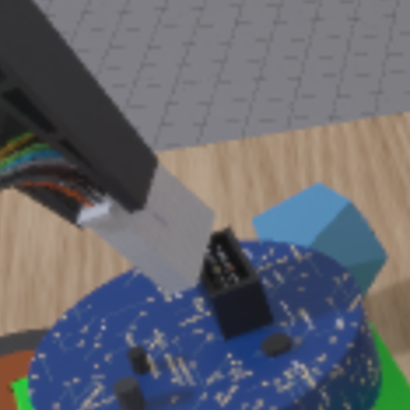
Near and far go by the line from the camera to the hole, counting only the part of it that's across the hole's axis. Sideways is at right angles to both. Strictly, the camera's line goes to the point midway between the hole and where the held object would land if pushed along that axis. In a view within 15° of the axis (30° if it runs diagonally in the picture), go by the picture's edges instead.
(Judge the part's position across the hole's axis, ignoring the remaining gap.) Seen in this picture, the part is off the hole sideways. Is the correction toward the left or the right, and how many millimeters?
Toward the right, 5.0 mm
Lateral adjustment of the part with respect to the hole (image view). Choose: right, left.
Right
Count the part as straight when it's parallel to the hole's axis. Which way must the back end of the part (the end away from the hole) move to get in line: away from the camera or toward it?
Away from the camera
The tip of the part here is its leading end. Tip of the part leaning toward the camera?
No
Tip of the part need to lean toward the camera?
Yes
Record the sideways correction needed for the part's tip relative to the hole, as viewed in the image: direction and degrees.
Left, 24.0°
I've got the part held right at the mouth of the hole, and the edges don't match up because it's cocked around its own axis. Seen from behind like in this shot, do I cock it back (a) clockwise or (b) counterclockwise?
b
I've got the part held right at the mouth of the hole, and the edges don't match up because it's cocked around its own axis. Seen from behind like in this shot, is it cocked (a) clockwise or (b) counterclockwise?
a
